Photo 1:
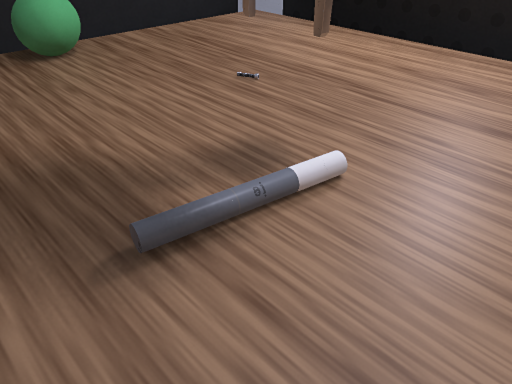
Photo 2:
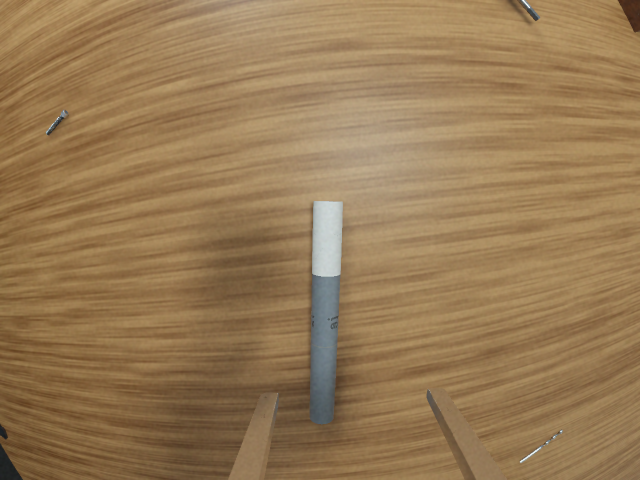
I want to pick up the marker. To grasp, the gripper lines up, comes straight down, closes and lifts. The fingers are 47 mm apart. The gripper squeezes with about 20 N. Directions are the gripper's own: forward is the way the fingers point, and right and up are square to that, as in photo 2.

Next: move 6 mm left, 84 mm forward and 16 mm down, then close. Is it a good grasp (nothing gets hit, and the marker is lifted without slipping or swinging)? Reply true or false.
false
